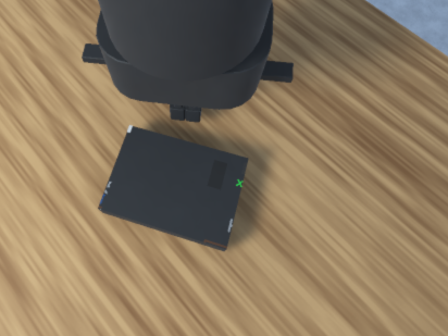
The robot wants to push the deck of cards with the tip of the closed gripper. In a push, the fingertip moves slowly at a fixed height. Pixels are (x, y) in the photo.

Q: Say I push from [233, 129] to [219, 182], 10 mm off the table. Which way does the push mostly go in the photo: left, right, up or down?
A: down

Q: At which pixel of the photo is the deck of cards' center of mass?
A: [175, 185]

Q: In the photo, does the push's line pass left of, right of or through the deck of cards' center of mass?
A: Right of it

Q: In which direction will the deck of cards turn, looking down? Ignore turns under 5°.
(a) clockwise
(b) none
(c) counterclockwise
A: a
